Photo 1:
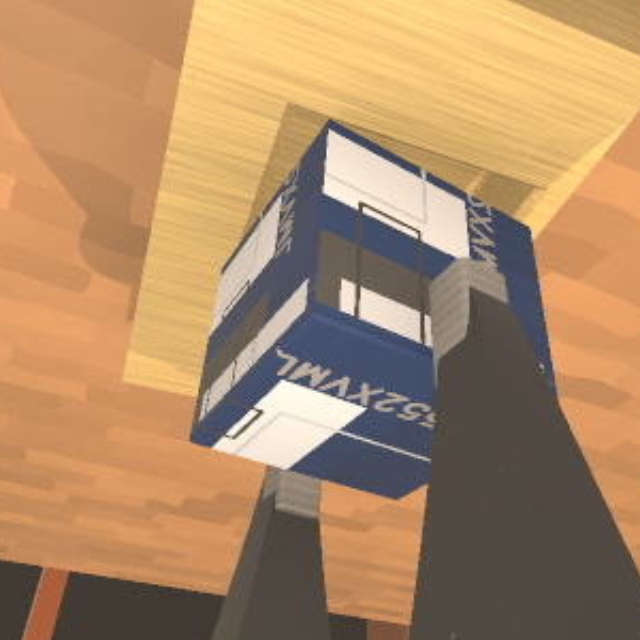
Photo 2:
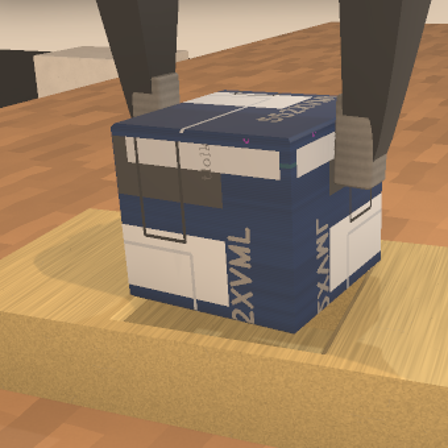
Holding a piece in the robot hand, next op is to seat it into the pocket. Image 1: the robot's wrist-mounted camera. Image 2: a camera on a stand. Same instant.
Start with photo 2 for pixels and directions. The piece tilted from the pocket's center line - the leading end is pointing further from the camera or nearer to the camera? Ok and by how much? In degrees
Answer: nearer, 1 deg

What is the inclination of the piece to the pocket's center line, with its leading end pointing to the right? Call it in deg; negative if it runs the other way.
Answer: 2

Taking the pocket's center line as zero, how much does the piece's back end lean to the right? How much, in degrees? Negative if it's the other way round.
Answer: -2

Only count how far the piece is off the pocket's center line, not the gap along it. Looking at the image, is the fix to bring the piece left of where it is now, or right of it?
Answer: The fix is to bring it left.

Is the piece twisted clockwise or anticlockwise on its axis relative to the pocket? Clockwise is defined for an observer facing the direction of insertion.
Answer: clockwise

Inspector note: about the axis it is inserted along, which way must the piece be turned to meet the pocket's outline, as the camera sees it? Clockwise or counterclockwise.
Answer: counterclockwise

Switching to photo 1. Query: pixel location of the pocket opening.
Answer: (372, 244)

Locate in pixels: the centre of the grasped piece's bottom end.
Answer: (369, 246)

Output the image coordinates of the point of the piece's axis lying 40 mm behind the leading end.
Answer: (365, 398)

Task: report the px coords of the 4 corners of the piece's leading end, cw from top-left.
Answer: (331, 120), (524, 225), (396, 334), (226, 265)

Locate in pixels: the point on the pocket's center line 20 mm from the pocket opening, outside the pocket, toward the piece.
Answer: (371, 310)

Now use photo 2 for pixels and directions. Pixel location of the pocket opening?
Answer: (252, 289)

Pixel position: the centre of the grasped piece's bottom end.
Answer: (259, 279)

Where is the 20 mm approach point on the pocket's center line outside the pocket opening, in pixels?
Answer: (250, 221)

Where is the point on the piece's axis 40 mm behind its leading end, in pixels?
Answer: (252, 136)

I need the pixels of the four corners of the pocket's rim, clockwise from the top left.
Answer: (119, 316), (202, 245), (368, 265), (319, 349)

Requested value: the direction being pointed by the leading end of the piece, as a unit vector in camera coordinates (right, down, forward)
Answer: [0.05, 0.93, 0.37]

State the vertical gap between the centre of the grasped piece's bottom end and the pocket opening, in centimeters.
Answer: 0.27 cm

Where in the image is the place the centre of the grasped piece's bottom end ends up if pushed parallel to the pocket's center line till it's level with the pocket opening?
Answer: (259, 288)

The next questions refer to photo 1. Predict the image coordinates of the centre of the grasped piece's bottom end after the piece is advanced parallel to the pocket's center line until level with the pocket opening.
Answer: (369, 237)

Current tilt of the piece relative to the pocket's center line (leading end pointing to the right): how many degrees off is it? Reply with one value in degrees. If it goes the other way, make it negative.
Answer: 1

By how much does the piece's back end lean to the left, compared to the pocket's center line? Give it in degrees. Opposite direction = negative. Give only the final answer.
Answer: 1
